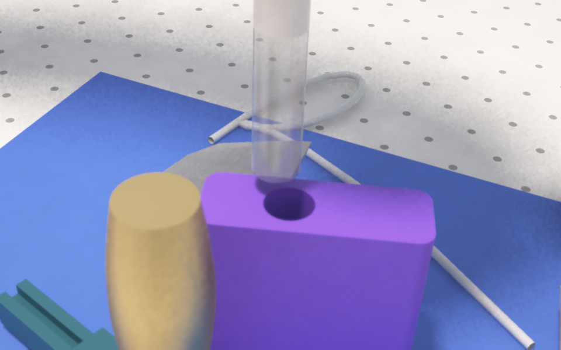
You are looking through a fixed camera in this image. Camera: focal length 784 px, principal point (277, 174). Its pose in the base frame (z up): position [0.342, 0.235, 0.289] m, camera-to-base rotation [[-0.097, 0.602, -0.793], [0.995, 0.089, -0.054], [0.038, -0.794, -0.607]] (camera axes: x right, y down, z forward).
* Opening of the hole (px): (289, 203)
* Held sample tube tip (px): (276, 169)
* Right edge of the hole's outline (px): (315, 205)
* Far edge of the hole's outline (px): (289, 187)
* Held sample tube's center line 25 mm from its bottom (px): (278, 106)
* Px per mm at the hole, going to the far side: 1.9
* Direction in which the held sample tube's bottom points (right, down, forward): [-0.03, 0.78, 0.63]
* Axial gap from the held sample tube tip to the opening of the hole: 7 mm
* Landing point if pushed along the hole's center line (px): (275, 185)
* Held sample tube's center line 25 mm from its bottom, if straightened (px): (279, 105)
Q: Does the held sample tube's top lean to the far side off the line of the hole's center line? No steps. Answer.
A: No
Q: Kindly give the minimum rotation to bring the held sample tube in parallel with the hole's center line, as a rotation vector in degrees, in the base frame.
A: [0, -2, 0]
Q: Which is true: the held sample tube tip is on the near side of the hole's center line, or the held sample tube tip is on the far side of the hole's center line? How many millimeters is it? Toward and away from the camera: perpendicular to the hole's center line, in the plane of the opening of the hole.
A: Far side, 9 mm
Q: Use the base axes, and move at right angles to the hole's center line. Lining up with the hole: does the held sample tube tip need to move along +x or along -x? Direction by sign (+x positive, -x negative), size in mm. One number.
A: 9
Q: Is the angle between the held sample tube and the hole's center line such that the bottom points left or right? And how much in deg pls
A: 0 deg
